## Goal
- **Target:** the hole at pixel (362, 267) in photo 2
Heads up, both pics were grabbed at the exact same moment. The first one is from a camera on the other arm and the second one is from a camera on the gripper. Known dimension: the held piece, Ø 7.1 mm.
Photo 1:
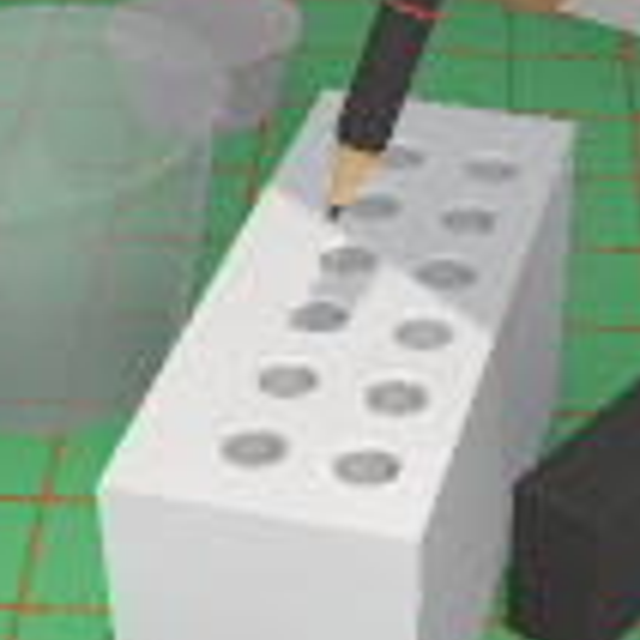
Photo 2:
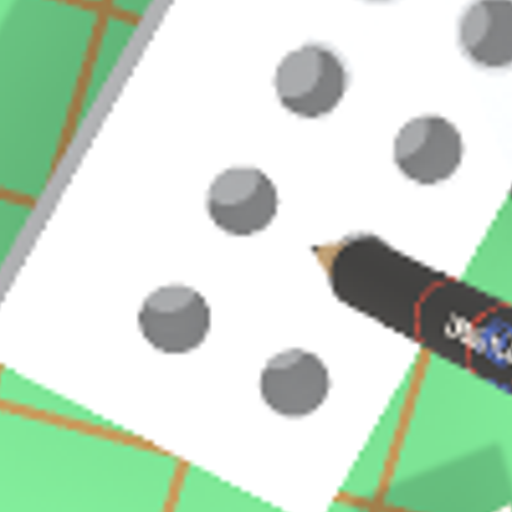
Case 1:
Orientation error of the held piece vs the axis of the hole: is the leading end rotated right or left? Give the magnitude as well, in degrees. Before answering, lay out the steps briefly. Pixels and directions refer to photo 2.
Leading end at (313,248)
30 mm back along its center line: (431,308)
If it were straight, that would be at (340,289)
The difference has a component of 91.5 px right
At about 10.72 px/mm, that's 91.5 / 10.72 = 8.5 mm
Its rear end leans asin(8.5 / 30) = 16° that way, so its leading end points left
Answer: left, 16°

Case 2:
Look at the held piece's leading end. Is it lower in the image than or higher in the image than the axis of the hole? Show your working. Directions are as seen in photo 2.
Leading end at (313,248), hole at (362,267)
Gap along the axis ≈ 25.6 mm
Pushed straight in, it lands at (294,220)
Its miss has a component of 49.0 px up in the image
Scale that way ≈ 8.72 px/mm
Offset = 49.0 / 8.72 = 5.6 mm
Answer: higher

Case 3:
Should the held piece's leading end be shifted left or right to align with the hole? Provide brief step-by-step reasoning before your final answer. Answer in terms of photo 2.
Leading end at (313,248), hole at (362,267)
Gap along the axis ≈ 25.6 mm
Pushed straight in, it lands at (294,220)
Its miss has a component of 66.8 px left
Scale that way ≈ 8.83 px/mm
Offset = 66.8 / 8.83 = 7.6 mm
Answer: right

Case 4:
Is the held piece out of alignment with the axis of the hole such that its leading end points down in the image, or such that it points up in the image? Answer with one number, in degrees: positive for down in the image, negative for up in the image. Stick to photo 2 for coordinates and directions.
-4
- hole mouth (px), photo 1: (395,393)
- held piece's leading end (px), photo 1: (330,222)
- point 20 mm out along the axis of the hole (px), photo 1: (397,272)
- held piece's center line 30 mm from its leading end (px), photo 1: (401,27)
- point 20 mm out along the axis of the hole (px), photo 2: (381,292)
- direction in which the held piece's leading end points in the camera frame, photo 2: [-0.48, -0.21, 0.85]
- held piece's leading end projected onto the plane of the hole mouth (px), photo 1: (331,378)

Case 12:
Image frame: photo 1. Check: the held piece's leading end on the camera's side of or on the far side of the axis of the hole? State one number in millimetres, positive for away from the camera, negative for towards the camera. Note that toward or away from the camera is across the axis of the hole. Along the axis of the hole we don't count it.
3.4

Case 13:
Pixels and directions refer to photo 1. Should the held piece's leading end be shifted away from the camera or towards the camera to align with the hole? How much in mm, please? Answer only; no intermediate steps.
towards, 3.4 mm

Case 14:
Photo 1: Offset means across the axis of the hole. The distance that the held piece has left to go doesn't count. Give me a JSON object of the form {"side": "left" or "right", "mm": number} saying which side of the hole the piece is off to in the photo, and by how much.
{"side": "left", "mm": 8.8}
